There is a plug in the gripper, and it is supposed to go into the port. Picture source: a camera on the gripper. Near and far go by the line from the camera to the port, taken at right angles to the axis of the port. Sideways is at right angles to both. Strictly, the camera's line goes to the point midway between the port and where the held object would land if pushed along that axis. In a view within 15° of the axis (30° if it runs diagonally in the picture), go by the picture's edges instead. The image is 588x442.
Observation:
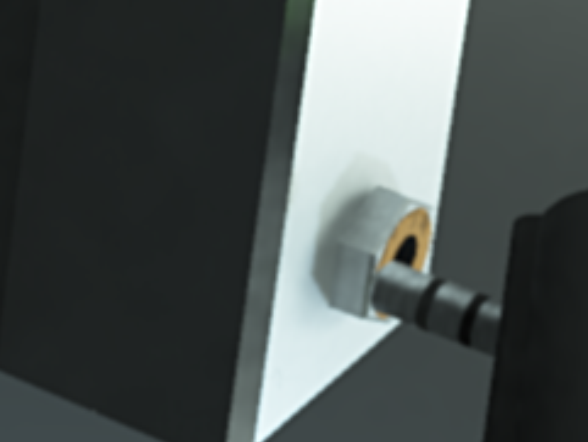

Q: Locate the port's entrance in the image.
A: (402, 262)
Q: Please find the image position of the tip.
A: (378, 283)
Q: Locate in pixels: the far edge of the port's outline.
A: (412, 266)
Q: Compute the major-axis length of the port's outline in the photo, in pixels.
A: 61
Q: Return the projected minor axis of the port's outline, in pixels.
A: 22
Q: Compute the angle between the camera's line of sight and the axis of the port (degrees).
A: 66
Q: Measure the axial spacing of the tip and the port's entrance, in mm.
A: 1.8
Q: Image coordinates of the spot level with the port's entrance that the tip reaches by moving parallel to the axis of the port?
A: (357, 276)
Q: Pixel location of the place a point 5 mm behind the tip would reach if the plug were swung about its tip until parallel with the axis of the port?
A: (438, 306)
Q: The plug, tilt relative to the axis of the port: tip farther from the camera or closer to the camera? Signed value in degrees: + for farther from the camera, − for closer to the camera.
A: 0
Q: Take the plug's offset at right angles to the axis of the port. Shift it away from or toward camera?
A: Away
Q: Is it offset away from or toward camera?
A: Toward
